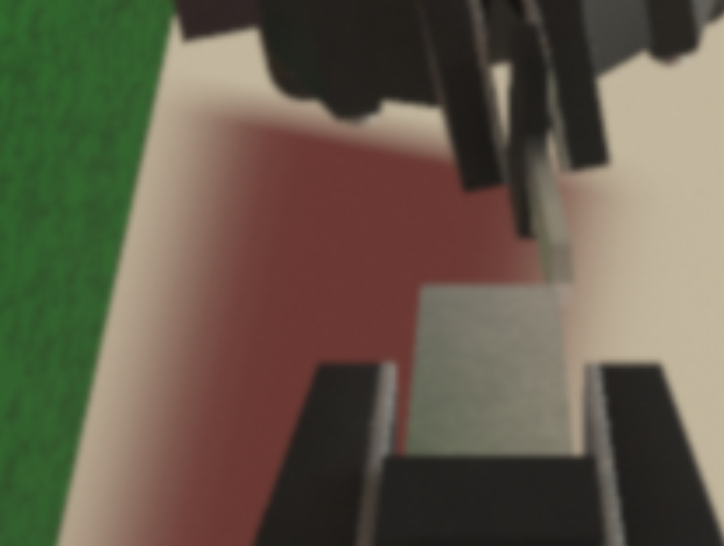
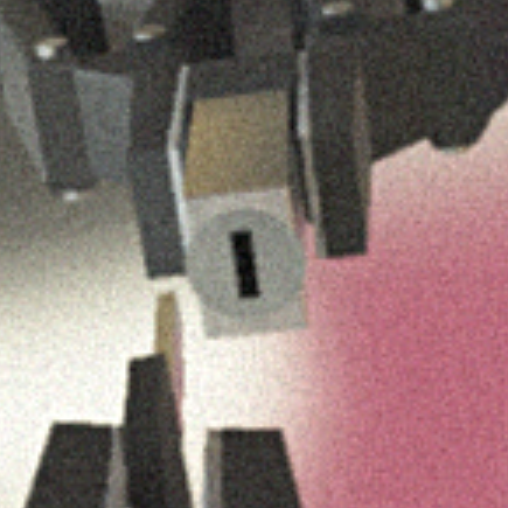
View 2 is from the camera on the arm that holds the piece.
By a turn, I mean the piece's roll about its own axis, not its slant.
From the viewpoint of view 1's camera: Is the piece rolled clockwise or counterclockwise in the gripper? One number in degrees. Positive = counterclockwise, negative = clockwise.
-11
